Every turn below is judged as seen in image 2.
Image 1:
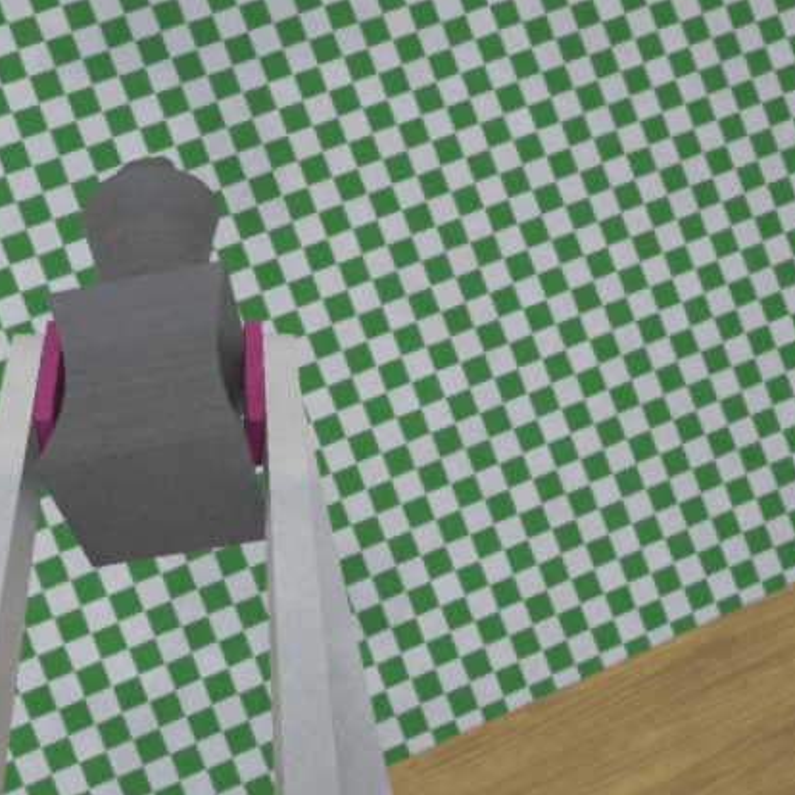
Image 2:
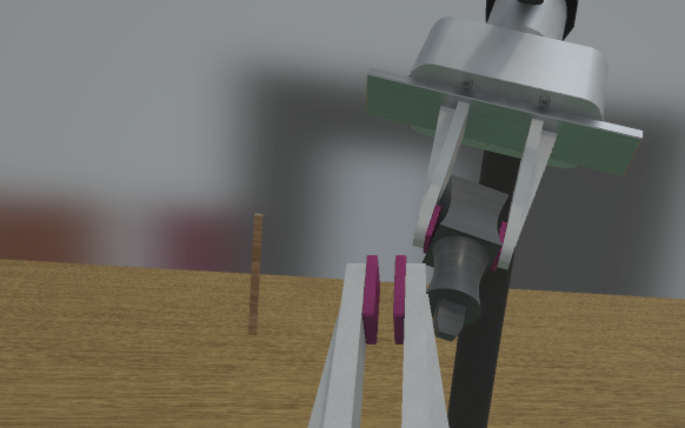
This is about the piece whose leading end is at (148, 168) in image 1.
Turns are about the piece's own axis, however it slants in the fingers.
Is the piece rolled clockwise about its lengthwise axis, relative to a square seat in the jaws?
yes
